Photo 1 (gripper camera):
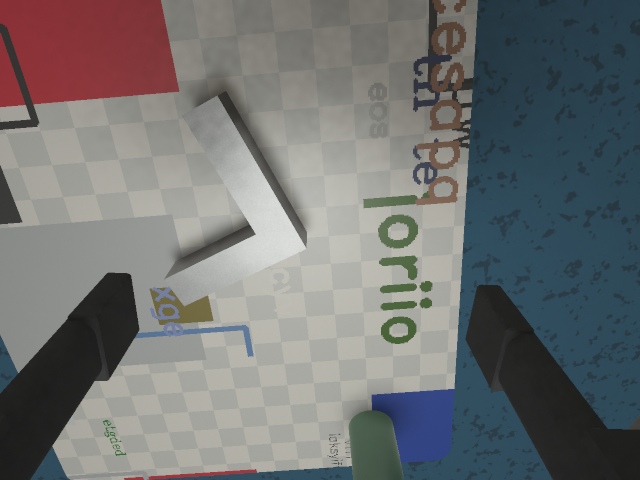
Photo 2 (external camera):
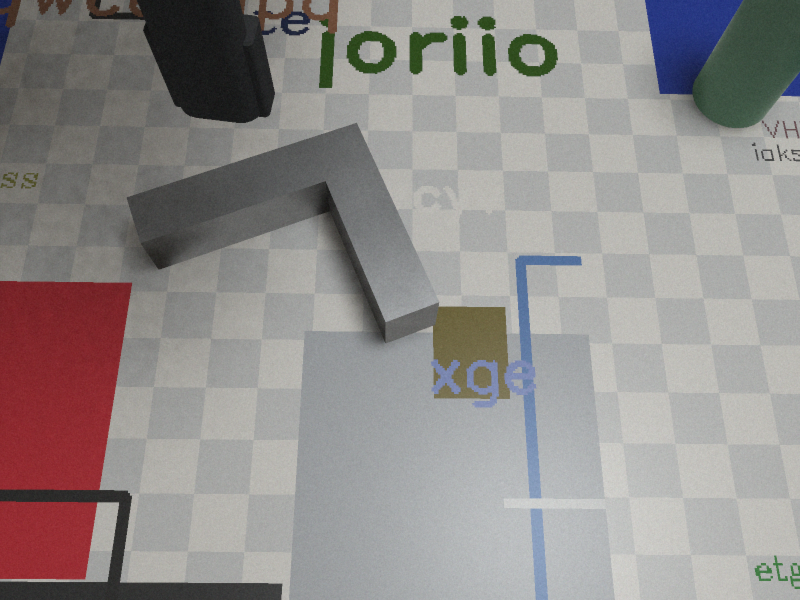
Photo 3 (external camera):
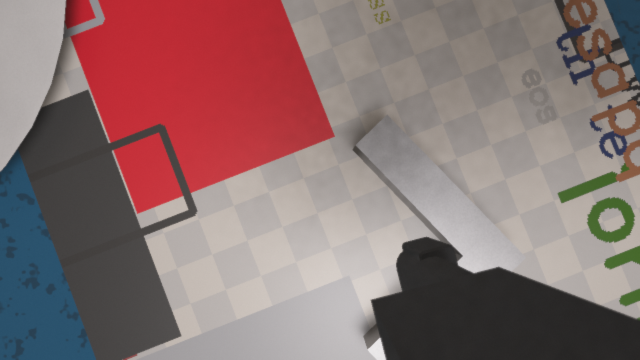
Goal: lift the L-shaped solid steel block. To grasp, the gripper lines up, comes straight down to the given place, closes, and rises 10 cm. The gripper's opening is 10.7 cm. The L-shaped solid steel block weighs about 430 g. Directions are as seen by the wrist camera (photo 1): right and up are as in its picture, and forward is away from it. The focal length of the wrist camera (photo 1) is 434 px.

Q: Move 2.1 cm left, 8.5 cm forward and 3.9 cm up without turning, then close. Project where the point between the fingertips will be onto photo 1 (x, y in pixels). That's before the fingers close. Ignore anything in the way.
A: (269, 207)

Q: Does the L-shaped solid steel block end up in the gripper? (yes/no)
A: yes
